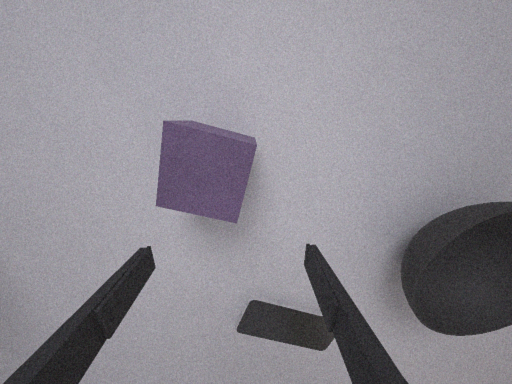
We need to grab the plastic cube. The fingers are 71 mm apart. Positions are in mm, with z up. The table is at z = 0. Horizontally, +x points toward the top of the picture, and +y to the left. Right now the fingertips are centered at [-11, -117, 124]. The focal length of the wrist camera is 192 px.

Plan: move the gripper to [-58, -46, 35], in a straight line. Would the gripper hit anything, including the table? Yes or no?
No

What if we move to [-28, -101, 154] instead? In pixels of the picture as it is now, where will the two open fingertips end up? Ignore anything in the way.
[78, 352] and [280, 346]

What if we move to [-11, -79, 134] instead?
[50, 273] and [222, 270]

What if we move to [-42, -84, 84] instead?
[142, 255] and [241, 253]

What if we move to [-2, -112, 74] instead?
[179, 197] and [280, 196]

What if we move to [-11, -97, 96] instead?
[142, 226] and [260, 224]

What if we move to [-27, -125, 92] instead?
[195, 242] and [302, 241]

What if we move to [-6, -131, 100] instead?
[197, 221] and [319, 219]
